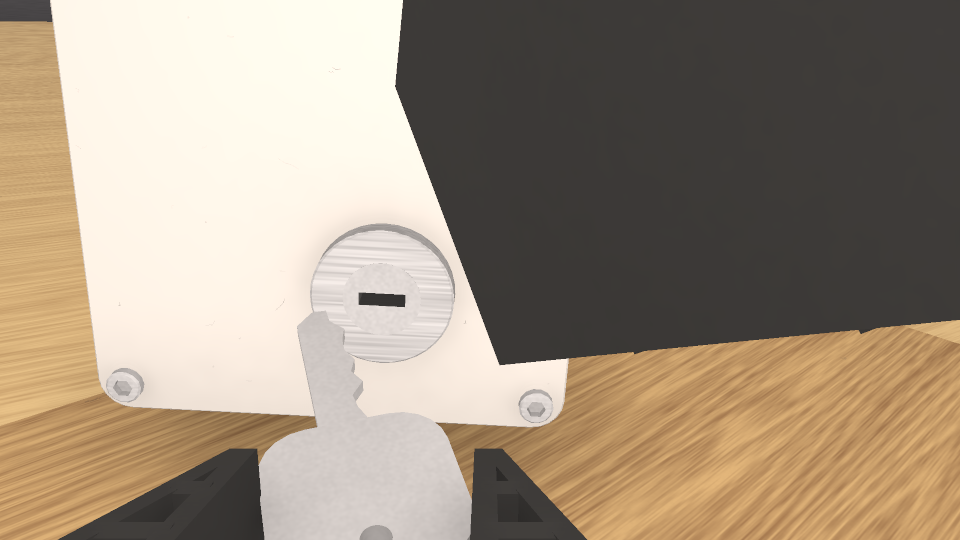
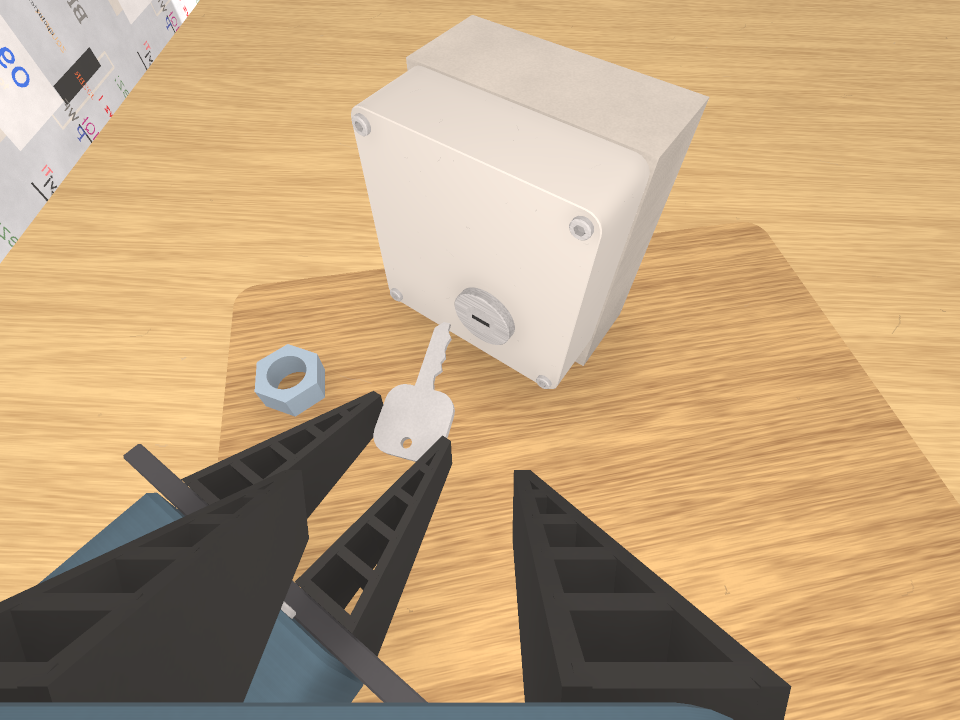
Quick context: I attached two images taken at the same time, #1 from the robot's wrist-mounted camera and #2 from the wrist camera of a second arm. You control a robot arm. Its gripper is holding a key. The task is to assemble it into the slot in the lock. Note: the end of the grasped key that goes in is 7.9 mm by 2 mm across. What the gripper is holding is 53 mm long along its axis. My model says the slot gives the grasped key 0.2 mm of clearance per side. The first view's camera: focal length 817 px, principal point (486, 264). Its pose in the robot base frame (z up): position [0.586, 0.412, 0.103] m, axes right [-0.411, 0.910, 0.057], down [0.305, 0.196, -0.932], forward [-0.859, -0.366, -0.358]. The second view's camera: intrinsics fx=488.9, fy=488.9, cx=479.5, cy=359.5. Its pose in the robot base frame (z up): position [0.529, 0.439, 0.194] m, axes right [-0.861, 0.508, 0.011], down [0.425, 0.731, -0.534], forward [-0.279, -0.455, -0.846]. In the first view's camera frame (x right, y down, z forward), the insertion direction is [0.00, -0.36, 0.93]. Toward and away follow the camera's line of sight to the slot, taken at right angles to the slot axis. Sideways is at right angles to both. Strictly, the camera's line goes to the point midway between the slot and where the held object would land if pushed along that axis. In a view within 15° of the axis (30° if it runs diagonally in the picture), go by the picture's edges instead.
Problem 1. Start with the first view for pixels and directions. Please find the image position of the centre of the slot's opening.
(381, 299)
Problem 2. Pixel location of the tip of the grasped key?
(319, 316)
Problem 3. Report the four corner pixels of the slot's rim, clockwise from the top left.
(358, 292), (405, 294), (405, 307), (358, 304)
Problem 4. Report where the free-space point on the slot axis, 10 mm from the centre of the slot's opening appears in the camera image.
(374, 323)
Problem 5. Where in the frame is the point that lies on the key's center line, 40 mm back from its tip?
(364, 499)
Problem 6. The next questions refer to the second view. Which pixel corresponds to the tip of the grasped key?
(447, 323)
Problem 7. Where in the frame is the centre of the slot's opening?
(480, 320)
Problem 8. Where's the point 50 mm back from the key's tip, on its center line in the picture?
(405, 450)
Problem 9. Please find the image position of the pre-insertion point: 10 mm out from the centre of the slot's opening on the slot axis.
(465, 338)
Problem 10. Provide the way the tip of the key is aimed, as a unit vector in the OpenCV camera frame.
[0.27, -0.90, 0.33]
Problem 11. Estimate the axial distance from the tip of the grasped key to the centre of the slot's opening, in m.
0.009 m
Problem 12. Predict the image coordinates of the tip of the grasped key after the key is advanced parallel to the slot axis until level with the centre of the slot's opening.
(460, 309)
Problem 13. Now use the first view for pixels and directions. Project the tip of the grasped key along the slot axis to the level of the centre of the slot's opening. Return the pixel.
(328, 296)
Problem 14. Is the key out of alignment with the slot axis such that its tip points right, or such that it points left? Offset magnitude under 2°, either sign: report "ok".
left
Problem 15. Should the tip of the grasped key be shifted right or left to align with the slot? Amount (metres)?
right, 0.009 m
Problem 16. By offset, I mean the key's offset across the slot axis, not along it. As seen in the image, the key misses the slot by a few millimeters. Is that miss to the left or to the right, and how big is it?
To the left, 9 mm
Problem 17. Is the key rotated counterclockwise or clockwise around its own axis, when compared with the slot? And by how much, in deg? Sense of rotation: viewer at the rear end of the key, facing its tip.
counterclockwise, 3°
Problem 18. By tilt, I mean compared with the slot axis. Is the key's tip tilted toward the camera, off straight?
Yes.
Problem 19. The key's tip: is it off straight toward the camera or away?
Toward, by 6°.
